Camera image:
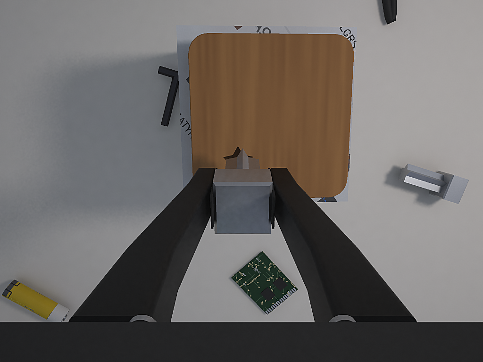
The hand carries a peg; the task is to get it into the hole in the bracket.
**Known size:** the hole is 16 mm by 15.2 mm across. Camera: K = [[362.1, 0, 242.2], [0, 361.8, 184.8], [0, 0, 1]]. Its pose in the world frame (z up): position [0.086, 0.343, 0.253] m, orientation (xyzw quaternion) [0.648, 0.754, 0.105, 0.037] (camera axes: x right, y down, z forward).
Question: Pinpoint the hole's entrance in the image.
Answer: [238, 161]
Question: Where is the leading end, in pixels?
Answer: [242, 164]
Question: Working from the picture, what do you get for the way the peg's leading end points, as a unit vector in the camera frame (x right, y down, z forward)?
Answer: [0.00, -0.39, 0.92]
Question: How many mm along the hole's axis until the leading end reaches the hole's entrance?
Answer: Can't tell exactly when looking along the axis: about 10 to 30 mm. A side view would settle it.
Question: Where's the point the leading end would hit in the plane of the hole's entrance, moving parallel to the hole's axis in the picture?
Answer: [240, 159]
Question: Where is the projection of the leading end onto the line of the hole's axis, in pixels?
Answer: [240, 166]
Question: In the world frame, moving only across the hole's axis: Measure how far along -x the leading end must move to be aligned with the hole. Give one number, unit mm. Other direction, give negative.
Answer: -1.3
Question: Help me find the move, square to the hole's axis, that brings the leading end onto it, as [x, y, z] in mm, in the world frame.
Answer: [1.3, -0.9, 0.0]
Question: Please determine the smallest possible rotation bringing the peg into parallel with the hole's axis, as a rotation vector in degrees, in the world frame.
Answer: [-3, -12, 0]
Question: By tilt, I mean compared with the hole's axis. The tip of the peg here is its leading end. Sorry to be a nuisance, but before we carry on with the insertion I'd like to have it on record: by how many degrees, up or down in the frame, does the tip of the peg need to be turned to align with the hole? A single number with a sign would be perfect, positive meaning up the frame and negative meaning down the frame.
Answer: -10.9°
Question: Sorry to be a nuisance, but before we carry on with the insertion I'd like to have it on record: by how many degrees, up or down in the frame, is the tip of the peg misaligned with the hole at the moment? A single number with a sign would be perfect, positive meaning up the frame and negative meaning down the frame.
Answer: +10.9°
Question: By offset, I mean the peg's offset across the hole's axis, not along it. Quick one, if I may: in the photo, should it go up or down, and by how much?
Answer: Down, 1.1 mm
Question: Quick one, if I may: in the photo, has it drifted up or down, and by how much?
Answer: Up, 1.1 mm
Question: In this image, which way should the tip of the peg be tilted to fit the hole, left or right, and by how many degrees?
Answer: Left, 4.6 degrees
